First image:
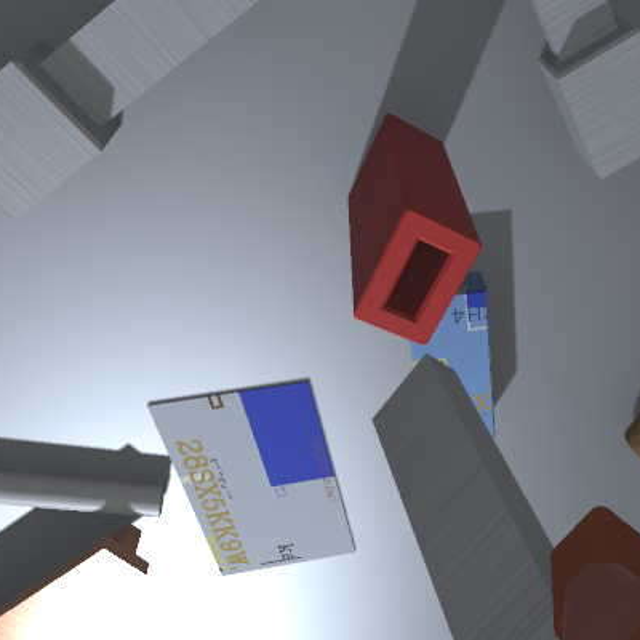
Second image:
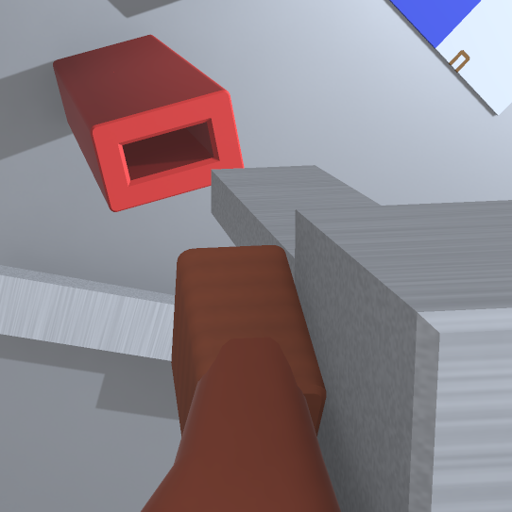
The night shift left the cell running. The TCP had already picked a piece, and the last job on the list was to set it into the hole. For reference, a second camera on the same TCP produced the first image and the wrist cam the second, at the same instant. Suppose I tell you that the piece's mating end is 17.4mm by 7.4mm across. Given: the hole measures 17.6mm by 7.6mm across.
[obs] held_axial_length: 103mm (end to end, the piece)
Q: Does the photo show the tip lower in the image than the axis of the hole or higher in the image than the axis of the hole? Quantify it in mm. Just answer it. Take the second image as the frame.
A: 2 mm higher

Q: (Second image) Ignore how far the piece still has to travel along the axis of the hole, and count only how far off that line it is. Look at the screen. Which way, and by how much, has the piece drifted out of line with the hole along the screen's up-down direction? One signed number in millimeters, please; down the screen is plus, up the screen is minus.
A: -2 mm

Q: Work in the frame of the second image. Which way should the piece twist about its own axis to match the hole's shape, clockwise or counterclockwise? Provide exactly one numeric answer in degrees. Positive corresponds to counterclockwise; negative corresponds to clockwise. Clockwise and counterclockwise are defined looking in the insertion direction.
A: 12

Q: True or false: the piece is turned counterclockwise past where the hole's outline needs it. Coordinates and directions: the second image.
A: False

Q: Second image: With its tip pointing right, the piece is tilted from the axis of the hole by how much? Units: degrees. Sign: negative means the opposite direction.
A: 6

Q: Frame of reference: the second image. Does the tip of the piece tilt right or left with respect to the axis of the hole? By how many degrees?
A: 6° right

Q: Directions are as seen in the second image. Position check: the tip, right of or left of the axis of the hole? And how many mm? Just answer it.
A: 9 mm right

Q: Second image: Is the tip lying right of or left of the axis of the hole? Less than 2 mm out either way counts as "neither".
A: Right

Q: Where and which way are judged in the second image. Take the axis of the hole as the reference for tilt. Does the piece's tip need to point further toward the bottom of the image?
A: No
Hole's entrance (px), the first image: (417, 281)
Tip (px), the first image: (413, 394)
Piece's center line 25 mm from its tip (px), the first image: (449, 472)
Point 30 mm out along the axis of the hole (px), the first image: (430, 349)
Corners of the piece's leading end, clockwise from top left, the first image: (426, 352), (454, 370), (401, 434), (371, 419)
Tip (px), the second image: (262, 189)
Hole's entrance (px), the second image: (169, 152)
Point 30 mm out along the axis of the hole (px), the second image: (207, 198)
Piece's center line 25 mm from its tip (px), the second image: (299, 221)
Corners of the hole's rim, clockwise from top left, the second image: (122, 146), (207, 122), (215, 158), (131, 181)
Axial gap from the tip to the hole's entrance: 33 mm
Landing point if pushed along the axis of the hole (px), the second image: (211, 139)
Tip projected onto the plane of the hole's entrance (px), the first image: (401, 314)

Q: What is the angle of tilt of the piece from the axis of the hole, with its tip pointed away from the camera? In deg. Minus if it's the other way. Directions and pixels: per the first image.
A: -1

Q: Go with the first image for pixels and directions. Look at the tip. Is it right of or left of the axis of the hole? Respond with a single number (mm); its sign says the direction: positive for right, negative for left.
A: -5
